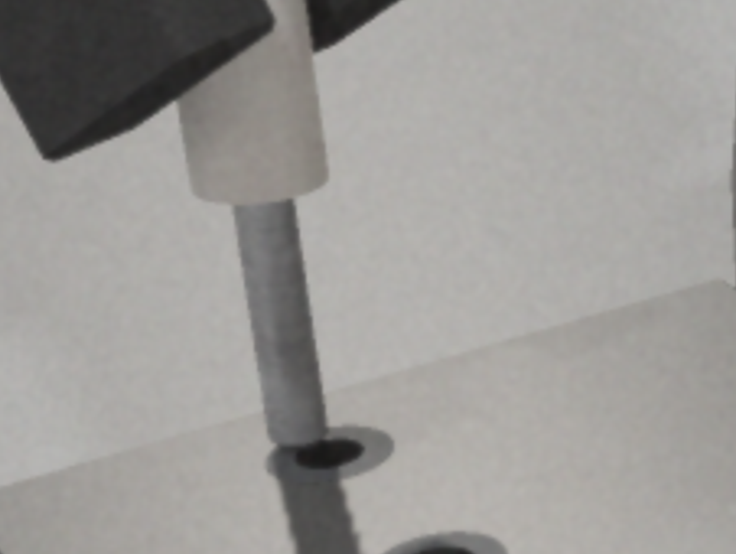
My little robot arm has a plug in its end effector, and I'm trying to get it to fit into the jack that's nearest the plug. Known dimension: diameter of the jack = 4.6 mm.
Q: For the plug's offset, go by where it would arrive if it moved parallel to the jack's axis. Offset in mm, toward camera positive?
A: -2.3 mm
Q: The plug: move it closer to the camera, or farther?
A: Closer
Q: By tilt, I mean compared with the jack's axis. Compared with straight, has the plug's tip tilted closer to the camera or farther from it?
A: Closer to the camera.
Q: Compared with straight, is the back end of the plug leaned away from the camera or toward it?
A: Away from the camera
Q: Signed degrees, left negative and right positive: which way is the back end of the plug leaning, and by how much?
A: +3°
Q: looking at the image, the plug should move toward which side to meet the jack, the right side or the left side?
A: the right side
